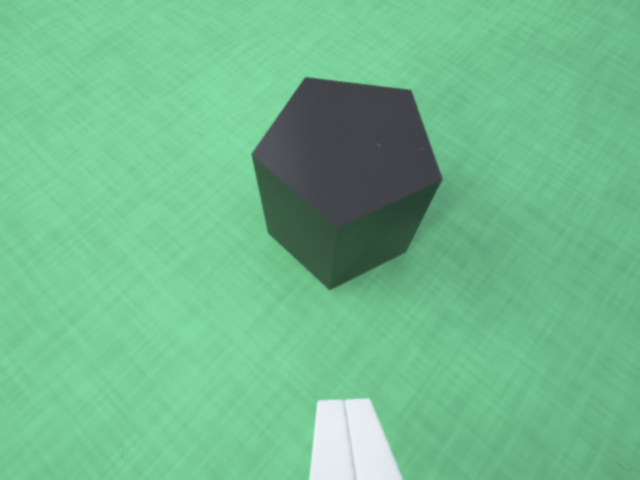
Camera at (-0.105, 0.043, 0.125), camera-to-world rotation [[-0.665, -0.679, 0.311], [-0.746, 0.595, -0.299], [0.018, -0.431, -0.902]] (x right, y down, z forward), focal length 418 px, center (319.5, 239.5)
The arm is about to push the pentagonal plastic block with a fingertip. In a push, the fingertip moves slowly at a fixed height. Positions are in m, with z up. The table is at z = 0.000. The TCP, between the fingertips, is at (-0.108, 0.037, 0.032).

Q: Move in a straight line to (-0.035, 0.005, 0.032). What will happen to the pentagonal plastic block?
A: It slides, and turns clockwise by about 25° (seen from above).
